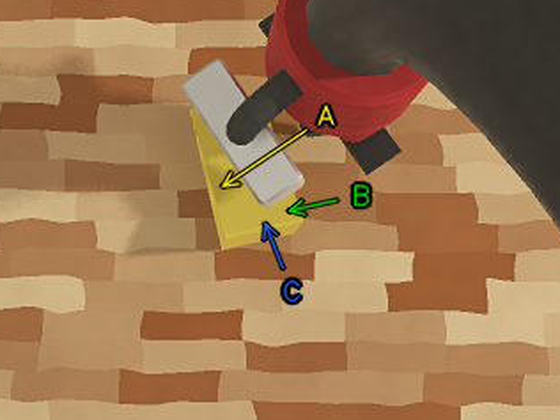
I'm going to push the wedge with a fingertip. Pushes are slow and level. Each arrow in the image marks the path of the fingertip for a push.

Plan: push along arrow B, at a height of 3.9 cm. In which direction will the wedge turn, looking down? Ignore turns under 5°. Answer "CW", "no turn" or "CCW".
CW
